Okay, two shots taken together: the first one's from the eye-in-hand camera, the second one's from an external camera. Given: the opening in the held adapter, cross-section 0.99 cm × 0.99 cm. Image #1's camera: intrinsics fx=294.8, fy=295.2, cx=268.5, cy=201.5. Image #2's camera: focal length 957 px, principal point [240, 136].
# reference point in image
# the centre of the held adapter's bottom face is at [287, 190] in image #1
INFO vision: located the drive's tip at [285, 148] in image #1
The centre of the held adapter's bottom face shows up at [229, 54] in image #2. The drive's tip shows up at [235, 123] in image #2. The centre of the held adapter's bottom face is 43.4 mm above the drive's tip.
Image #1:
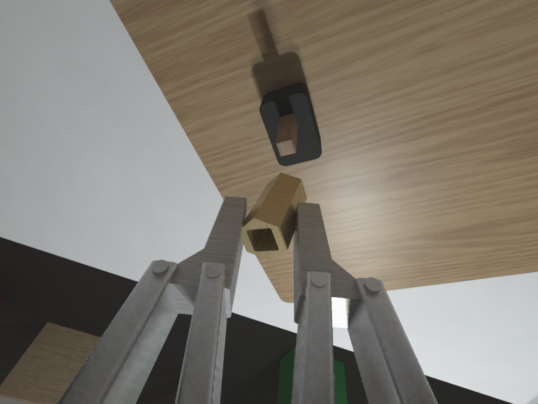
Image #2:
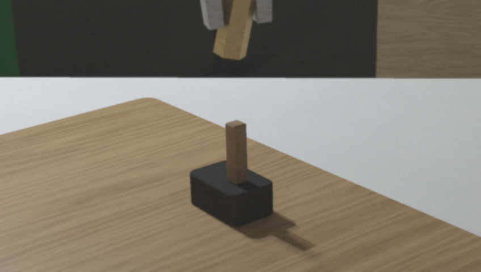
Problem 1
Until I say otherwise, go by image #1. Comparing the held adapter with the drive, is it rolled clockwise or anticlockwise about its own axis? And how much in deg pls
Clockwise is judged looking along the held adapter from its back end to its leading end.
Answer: Anticlockwise, 1°
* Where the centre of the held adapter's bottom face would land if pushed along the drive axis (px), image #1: [291, 146]
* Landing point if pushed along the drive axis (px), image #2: [231, 124]
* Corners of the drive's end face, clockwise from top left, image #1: [276, 143], [290, 139], [294, 152], [281, 155]
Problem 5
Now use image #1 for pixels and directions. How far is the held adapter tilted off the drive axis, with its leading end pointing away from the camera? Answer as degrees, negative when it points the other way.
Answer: +4
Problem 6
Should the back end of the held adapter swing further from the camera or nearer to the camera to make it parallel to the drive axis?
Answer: Further
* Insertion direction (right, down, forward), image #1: [0.10, -0.61, 0.78]
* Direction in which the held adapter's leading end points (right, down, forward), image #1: [0.29, -0.52, 0.80]
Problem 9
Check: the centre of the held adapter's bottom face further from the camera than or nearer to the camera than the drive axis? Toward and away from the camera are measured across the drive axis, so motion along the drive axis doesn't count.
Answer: Nearer
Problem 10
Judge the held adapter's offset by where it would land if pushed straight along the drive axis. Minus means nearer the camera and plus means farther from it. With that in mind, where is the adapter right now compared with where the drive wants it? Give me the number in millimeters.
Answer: -1.5 mm
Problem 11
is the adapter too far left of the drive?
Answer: no
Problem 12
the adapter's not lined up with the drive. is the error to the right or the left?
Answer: to the right
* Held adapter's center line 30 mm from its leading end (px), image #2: [238, 4]
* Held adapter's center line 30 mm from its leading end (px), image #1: [267, 230]
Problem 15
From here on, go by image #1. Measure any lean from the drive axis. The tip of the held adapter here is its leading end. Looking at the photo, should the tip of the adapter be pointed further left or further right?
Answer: It should be pointed further left.
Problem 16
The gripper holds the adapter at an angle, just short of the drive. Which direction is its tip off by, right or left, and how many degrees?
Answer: Right, 11 degrees
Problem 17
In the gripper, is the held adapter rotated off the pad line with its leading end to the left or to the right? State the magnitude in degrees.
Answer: Right, 14°
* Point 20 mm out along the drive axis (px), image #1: [283, 166]
